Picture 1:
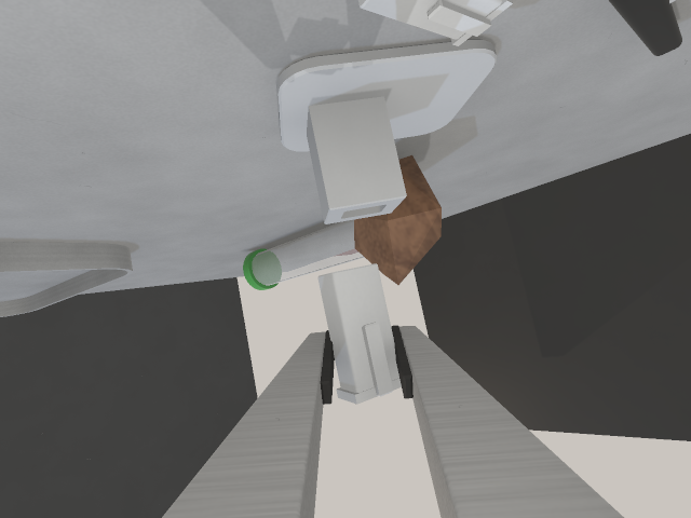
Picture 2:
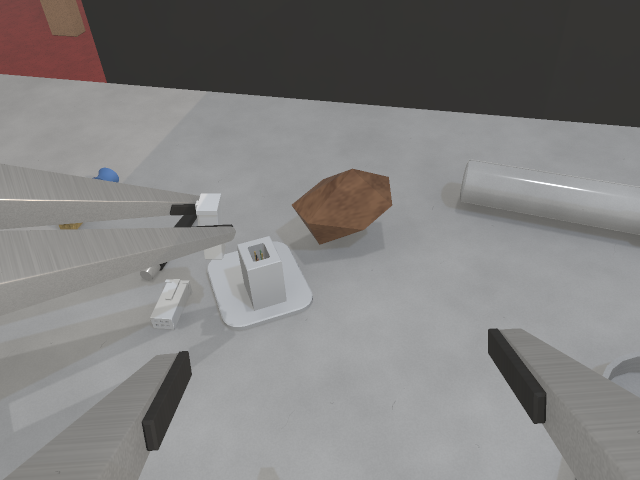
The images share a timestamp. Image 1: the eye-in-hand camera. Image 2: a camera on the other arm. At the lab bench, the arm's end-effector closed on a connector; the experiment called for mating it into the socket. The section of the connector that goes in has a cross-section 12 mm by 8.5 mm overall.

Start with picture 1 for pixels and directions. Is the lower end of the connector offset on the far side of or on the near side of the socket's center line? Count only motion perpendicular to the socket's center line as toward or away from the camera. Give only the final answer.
Near side
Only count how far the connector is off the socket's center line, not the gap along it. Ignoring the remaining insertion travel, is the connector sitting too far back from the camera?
No.
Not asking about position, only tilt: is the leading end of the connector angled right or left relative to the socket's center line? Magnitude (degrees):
0 degrees
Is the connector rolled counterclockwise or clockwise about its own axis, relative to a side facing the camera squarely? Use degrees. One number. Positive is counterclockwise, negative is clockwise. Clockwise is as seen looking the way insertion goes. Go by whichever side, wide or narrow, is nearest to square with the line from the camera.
-28
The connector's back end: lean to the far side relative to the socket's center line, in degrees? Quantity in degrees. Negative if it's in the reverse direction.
4
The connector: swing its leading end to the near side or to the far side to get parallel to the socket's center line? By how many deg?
4 degrees to the far side
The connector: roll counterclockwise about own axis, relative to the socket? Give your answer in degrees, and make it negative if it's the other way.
-20
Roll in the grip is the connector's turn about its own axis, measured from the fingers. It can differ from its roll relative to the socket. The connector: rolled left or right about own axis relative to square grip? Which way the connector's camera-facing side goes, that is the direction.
Right
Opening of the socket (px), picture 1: (363, 211)
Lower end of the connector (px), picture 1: (347, 269)
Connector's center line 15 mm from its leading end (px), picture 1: (361, 334)
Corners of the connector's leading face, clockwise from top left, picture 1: (316, 276), (332, 272), (378, 262), (360, 267)
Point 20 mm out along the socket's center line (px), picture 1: (377, 279)
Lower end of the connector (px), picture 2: (215, 251)
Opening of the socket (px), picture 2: (258, 252)
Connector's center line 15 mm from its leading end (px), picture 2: (212, 225)
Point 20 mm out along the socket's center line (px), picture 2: (253, 221)
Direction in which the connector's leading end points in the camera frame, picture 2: [-0.01, 0.78, 0.62]
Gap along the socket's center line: 17 mm
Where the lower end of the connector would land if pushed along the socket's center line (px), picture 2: (221, 278)
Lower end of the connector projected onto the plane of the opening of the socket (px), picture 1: (332, 196)
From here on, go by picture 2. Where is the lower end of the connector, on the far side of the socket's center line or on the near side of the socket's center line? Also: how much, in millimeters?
14 mm to the near side
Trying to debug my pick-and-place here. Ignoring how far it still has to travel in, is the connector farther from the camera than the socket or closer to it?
Closer
